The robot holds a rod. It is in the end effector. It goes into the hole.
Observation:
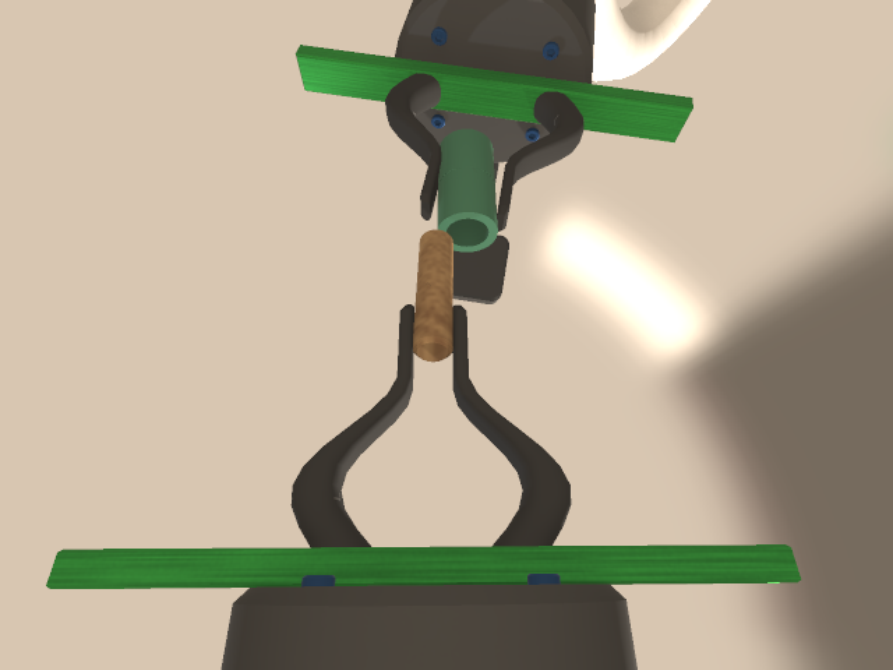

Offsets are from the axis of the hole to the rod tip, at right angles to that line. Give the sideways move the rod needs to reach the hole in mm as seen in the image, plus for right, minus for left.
+8.3 mm
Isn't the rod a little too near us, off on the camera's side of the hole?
Yes
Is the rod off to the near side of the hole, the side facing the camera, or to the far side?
near
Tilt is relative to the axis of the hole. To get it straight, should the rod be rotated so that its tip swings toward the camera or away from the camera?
Toward the camera
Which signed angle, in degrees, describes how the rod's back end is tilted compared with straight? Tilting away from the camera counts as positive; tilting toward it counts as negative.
-11.4°
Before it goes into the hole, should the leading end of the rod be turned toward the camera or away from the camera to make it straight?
toward
